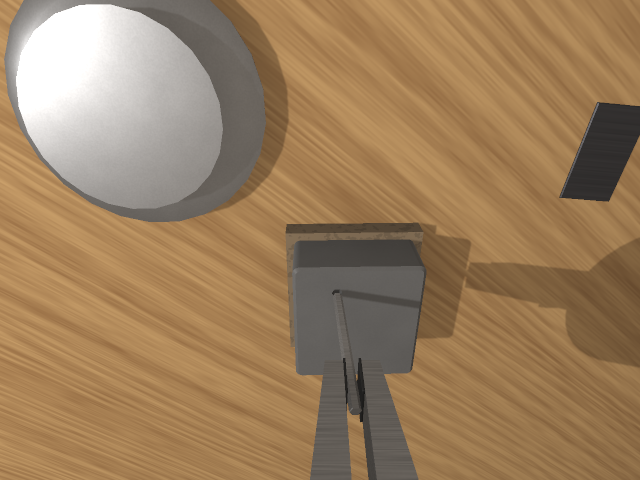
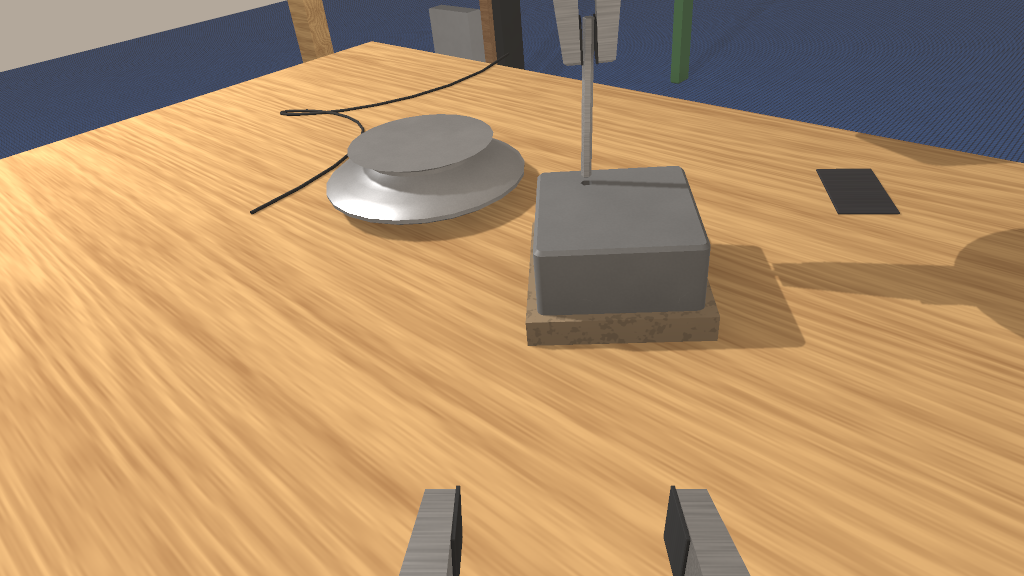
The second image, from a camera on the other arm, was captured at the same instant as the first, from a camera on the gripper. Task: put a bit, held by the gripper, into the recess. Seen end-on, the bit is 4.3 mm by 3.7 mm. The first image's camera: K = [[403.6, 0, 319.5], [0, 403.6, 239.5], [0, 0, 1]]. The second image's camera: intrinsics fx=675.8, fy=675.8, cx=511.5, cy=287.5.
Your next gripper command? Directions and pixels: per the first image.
Shift the bit 0.6 mm to the far side. Then slide it straight in.
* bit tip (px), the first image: (337, 295)
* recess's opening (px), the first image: (337, 293)
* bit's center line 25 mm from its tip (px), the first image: (343, 332)
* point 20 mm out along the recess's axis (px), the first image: (340, 320)
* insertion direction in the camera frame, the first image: [-0.02, -0.47, 0.88]
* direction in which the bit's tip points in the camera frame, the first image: [-0.06, -0.48, 0.87]
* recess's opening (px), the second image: (586, 182)
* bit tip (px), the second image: (586, 175)
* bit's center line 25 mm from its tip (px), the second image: (587, 117)
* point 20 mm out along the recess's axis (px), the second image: (585, 137)
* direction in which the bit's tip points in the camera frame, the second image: [0.05, 0.82, 0.57]
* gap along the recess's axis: 3.0 mm
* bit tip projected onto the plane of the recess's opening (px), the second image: (586, 182)
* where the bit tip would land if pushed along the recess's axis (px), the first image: (337, 292)
